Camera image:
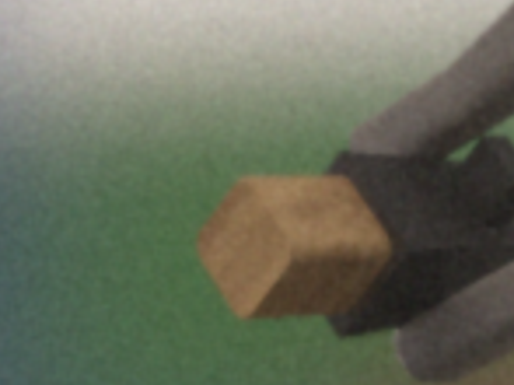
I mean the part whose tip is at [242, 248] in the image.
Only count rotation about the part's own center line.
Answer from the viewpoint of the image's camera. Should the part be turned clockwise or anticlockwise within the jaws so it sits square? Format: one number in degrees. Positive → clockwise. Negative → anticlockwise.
21

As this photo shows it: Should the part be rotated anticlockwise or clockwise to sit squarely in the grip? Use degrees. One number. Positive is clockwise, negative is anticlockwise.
21
